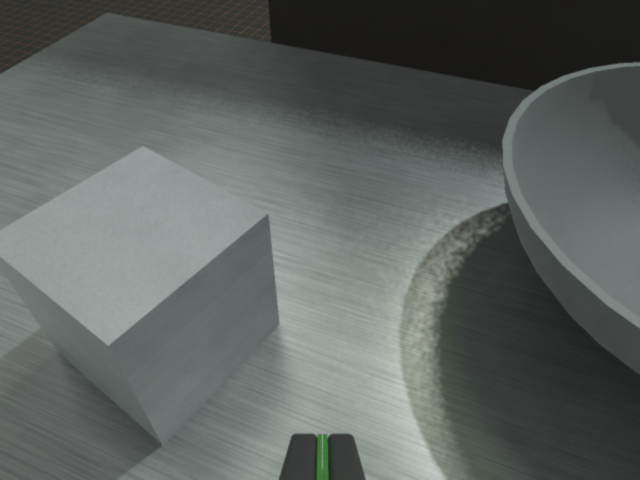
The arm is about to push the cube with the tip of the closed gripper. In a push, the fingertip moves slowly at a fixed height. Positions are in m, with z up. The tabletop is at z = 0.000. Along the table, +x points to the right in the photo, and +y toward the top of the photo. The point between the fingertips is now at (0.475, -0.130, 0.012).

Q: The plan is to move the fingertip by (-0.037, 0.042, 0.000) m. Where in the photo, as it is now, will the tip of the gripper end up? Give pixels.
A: (210, 331)

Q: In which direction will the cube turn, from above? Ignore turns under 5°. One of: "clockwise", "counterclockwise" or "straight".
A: counterclockwise

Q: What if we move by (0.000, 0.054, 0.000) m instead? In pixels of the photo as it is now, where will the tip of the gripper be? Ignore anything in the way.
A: (321, 303)

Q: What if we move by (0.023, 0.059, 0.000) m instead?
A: (386, 290)

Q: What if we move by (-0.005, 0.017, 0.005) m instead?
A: (305, 393)
